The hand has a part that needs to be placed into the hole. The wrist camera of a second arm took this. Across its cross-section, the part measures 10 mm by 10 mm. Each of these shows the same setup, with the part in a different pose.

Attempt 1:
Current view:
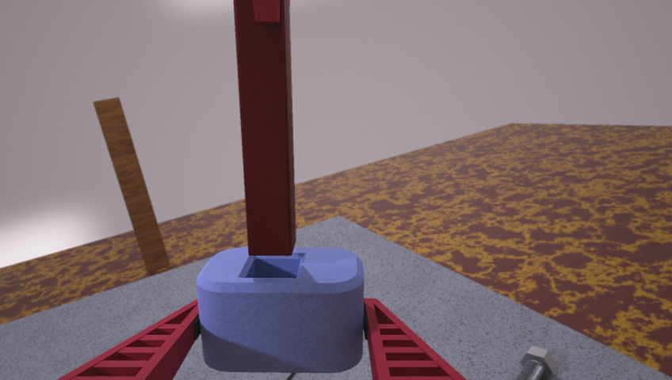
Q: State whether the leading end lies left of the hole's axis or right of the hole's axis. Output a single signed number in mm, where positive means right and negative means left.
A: 0.0

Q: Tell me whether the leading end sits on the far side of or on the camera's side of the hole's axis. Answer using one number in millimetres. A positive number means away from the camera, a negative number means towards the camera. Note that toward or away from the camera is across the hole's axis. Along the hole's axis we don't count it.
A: 0.0

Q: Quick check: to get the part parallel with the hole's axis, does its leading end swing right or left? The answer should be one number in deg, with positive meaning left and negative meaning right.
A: 0

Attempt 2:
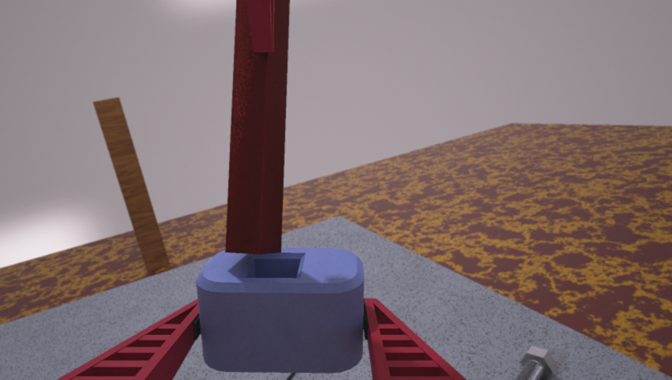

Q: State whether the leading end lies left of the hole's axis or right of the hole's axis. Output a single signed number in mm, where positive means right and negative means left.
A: -4.6

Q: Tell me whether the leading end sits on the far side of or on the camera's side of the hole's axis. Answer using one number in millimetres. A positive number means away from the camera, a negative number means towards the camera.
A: 2.2

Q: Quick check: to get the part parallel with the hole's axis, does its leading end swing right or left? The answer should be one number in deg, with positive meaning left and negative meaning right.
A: -5

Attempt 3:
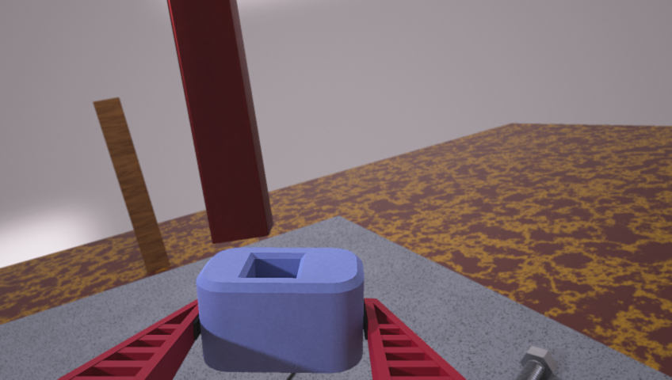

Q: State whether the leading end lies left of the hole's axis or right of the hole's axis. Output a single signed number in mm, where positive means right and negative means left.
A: -5.7

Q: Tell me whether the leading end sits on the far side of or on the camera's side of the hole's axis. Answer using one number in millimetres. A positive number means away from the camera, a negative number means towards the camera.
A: -20.1

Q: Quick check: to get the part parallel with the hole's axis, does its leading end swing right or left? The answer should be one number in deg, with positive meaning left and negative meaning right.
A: 6

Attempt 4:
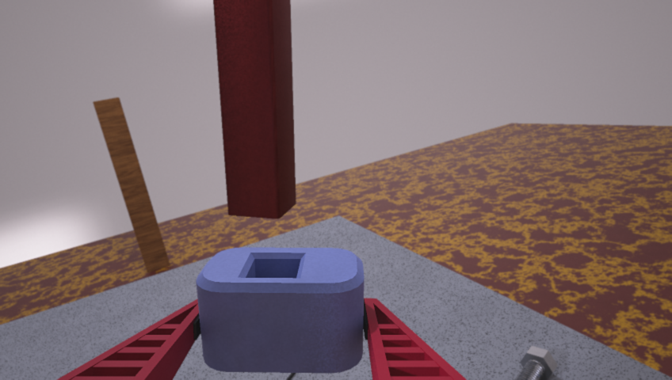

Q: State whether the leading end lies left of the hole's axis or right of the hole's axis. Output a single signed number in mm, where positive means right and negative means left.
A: -1.7

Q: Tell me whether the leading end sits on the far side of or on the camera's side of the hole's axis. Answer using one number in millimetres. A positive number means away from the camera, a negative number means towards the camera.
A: -18.4

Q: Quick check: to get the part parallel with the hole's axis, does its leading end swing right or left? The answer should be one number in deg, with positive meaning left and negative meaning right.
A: 0

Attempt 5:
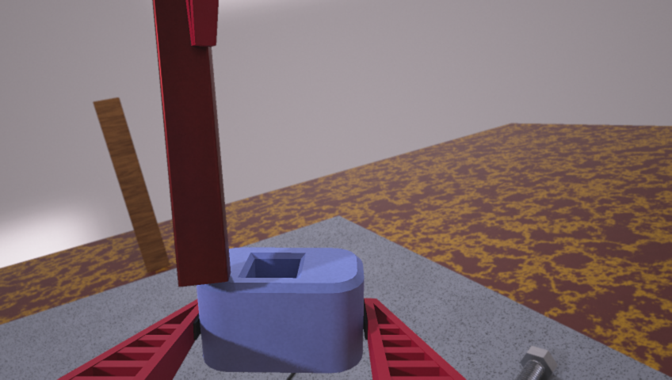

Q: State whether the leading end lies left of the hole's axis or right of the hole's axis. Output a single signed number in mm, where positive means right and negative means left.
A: -15.2

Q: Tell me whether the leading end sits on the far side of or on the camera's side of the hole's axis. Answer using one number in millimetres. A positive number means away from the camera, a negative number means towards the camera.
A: -7.6

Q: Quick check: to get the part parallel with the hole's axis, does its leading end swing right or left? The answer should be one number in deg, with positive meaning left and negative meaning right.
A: 1
